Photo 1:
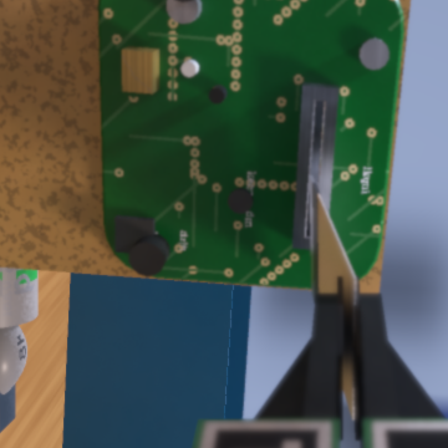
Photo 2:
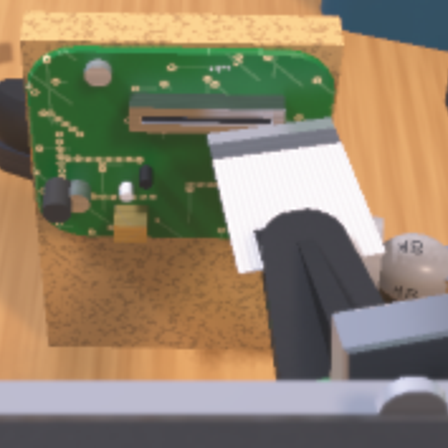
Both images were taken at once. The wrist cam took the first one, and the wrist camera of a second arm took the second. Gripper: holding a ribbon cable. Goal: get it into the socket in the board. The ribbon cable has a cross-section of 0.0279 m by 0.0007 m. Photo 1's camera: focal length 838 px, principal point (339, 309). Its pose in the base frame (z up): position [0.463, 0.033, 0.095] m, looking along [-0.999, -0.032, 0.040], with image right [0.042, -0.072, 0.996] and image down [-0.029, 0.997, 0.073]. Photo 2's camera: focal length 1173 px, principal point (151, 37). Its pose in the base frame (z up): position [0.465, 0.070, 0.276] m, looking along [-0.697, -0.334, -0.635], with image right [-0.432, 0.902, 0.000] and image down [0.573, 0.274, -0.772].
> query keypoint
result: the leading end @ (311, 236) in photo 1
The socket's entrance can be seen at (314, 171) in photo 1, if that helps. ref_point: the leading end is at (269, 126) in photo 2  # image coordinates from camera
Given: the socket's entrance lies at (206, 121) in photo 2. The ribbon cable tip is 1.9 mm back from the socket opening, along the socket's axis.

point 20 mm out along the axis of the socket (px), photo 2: (207, 186)
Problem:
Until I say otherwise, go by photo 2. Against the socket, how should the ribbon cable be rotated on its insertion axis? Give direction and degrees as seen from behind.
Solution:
Clockwise 5°
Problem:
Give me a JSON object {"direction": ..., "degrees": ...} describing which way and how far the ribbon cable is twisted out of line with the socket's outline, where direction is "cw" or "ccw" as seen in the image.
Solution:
{"direction": "ccw", "degrees": 5}
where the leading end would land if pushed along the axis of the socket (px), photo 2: (268, 120)
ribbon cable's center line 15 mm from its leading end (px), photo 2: (281, 165)
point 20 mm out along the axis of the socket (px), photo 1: (312, 195)
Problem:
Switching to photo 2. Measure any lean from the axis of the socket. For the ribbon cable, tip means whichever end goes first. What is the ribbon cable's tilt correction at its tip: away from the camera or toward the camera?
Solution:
The tip needs 10° toward the camera.
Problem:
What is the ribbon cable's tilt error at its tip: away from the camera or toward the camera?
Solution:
The tip is off by 10° away from the camera.
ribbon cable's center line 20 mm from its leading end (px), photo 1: (327, 279)
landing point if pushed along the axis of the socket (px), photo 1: (312, 234)
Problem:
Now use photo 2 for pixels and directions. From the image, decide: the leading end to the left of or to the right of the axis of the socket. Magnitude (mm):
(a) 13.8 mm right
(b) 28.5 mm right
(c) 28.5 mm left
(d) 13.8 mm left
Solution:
a
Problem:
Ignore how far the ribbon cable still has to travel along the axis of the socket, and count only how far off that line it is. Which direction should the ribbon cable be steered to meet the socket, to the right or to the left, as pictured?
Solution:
It should be steered to the left.
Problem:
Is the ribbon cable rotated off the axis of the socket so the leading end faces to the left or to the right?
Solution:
left
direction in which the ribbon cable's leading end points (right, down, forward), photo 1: [-0.18, -0.49, 0.85]
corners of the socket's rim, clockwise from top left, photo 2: (142, 117), (271, 119), (271, 125), (142, 123)
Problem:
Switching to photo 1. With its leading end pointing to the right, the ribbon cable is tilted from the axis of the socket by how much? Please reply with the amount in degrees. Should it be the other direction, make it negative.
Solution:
-10
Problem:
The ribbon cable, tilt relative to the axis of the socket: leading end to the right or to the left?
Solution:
left
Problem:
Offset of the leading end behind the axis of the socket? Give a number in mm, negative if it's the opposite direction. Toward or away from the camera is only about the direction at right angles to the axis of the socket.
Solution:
+13.8
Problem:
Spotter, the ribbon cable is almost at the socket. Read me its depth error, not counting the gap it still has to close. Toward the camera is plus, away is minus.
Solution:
-13.8 mm
